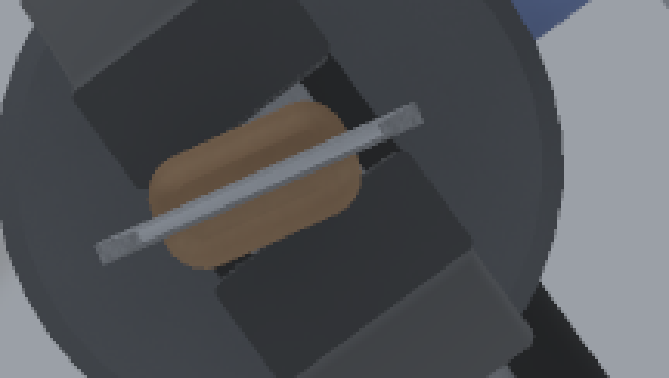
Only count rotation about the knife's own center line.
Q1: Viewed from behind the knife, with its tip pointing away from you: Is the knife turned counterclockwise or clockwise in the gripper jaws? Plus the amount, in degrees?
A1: Counterclockwise, 12 degrees
